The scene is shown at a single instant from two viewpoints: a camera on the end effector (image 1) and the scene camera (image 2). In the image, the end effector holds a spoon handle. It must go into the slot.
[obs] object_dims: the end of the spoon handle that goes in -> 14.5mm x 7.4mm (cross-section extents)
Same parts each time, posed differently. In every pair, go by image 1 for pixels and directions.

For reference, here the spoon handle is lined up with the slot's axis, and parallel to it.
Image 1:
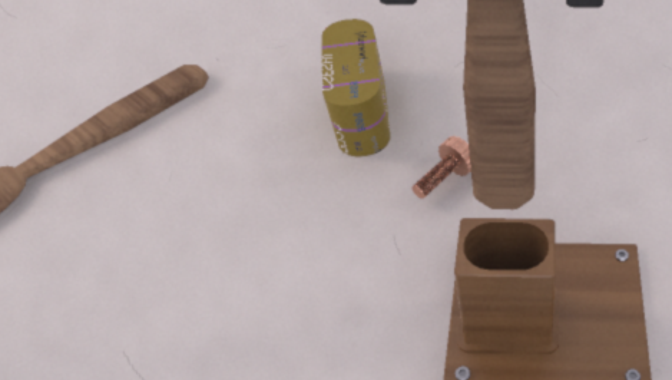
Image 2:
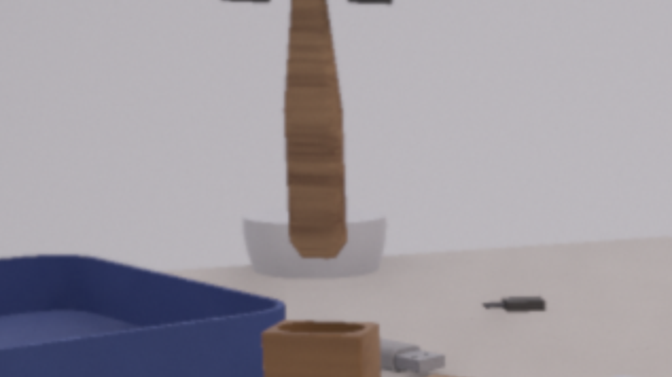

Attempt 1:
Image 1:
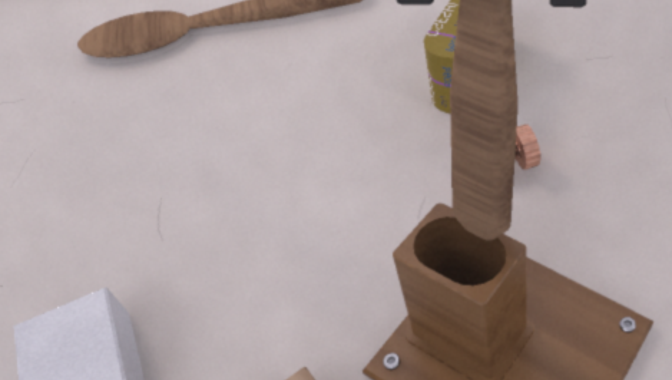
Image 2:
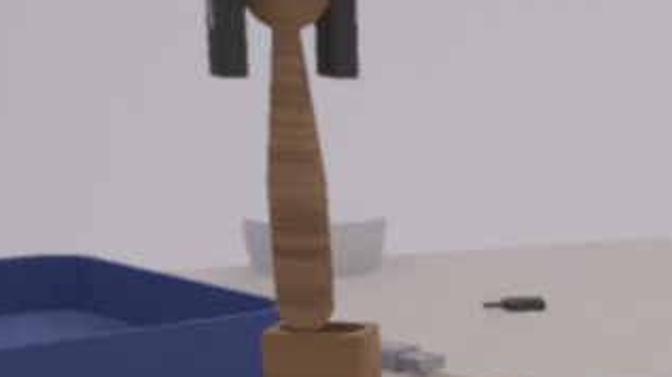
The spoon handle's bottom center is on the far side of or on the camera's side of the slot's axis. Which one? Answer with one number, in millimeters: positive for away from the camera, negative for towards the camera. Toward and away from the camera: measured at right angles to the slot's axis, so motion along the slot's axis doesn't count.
3.8
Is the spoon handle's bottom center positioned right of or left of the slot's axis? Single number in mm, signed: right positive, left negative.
5.4
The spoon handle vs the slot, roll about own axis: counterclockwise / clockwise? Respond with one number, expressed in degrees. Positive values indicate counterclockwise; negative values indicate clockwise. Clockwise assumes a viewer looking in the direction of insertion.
-1.0
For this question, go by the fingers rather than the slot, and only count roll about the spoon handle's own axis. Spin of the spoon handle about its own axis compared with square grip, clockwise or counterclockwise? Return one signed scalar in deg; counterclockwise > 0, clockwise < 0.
-30.7
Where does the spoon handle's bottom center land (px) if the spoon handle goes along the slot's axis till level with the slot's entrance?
[481, 233]
